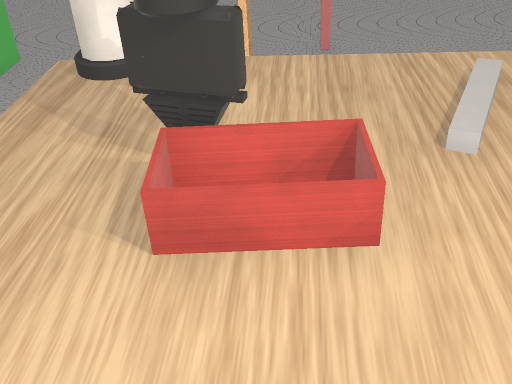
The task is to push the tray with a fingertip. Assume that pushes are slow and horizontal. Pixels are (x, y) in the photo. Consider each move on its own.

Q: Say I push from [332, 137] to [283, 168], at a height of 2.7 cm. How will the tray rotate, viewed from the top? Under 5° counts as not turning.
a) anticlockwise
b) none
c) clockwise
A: c

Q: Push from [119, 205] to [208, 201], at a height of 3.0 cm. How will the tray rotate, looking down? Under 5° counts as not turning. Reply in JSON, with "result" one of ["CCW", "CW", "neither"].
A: {"result": "CCW"}

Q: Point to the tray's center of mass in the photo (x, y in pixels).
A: [263, 190]

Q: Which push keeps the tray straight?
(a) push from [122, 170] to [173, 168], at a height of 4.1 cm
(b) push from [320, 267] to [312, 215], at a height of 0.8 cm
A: (a)
